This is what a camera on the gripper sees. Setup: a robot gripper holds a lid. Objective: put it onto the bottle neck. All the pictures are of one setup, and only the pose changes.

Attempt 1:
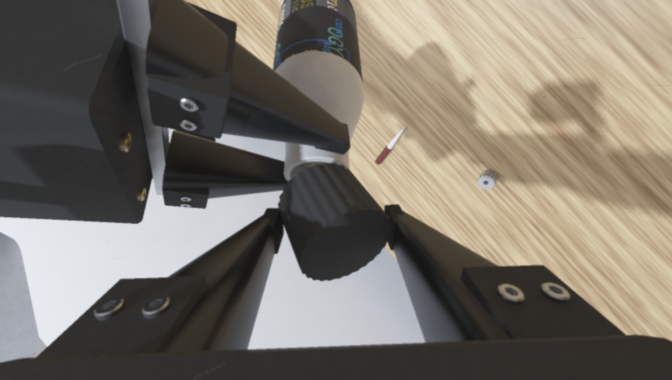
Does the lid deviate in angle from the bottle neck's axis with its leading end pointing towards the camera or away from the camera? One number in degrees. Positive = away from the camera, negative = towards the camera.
24
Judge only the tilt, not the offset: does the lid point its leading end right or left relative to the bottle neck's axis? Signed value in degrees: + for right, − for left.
-21
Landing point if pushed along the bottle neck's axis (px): (319, 173)
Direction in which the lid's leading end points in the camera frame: [-0.41, -0.60, 0.69]

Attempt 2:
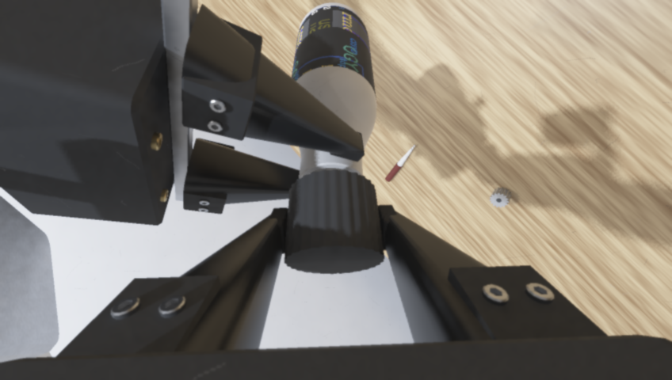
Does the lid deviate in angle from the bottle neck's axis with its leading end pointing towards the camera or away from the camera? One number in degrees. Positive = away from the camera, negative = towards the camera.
0
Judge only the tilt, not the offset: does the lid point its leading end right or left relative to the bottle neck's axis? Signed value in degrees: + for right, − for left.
-2
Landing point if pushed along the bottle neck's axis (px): (332, 173)
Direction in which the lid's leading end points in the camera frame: [-0.03, -0.86, 0.51]

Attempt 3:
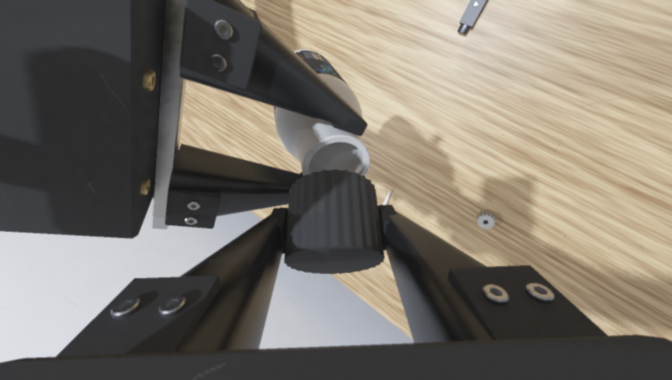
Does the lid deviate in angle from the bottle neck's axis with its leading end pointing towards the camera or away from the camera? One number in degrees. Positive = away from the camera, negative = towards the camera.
-17
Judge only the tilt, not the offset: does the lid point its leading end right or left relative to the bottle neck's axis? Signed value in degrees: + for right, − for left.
14
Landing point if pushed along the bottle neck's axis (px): (328, 181)
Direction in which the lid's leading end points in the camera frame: [-0.03, -0.86, 0.51]
